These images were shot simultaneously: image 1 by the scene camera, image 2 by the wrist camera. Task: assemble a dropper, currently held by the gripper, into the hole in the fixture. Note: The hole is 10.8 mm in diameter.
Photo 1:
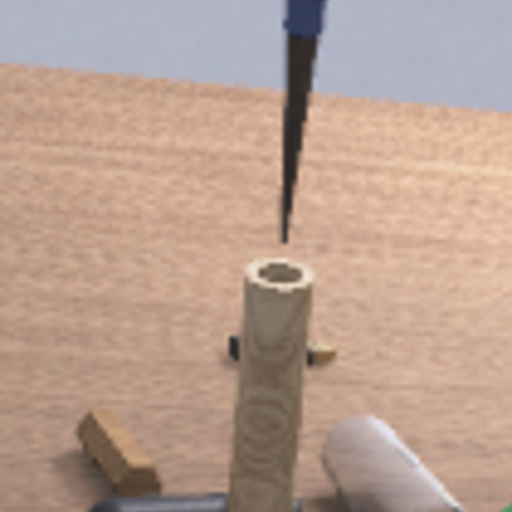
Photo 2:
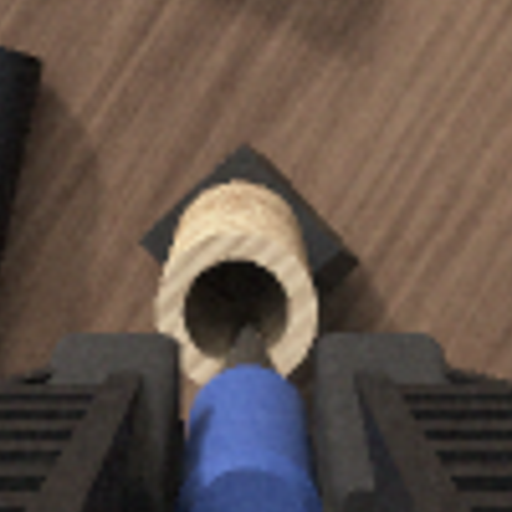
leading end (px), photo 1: (283,243)
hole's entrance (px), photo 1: (280,273)
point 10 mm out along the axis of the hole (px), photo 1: (283,234)
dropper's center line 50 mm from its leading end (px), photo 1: (302,39)
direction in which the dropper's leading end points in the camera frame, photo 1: [-0.07, 0.89, 0.45]
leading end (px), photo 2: (249,333)
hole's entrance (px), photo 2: (236,312)
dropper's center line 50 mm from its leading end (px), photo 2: (248,420)
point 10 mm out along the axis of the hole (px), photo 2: (236,326)
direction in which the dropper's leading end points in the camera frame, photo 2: [0.00, -0.03, 1.00]
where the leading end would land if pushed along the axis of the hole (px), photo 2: (249,321)
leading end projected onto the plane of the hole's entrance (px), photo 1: (280,276)
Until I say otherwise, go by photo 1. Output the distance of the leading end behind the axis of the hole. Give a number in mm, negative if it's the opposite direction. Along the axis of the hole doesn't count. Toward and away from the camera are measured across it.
-1.5
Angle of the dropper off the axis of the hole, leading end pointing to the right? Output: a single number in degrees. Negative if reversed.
-1
